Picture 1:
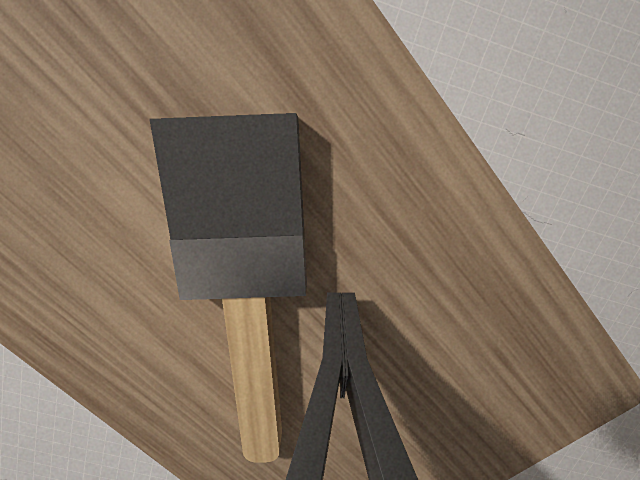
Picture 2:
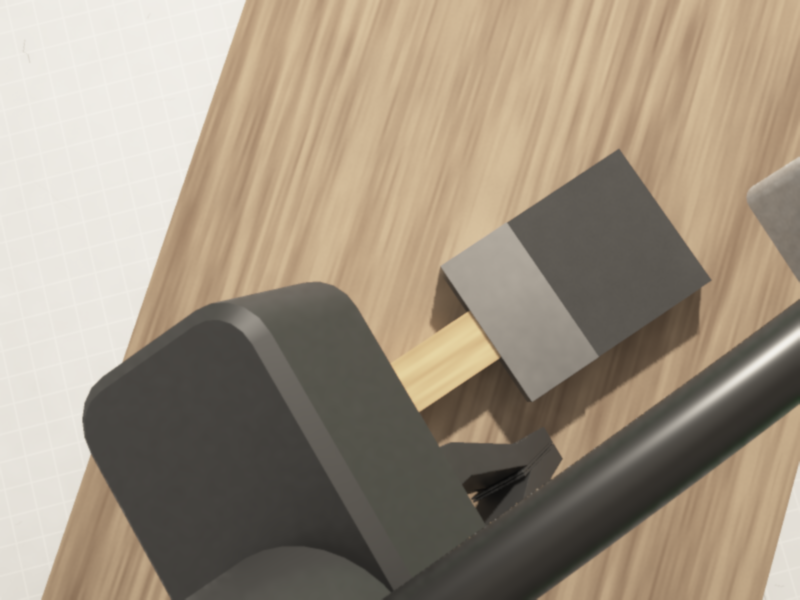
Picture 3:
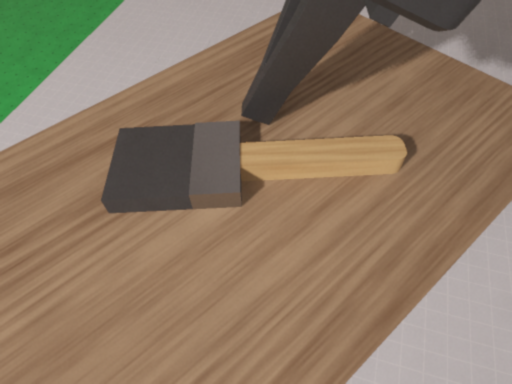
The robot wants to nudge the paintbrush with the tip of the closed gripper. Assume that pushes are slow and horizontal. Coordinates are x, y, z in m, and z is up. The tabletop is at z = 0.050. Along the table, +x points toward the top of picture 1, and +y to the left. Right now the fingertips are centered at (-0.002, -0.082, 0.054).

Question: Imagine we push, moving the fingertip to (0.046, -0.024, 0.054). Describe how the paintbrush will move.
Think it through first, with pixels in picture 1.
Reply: The push goes from (339, 305) to (200, 200).
In picture 1, it goes mostly left.
The center of mass is at (244, 276).
The push's line passes above the center of mass.
Pushing left, above the center of mass, turns it counterclockwise.
Answer: It slides, and turns counterclockwise by about 30° (seen from above).

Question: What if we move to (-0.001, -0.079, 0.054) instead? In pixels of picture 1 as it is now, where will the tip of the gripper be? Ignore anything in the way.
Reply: (332, 303)

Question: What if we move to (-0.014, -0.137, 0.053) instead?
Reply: (456, 327)

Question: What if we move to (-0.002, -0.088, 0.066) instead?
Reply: (356, 319)
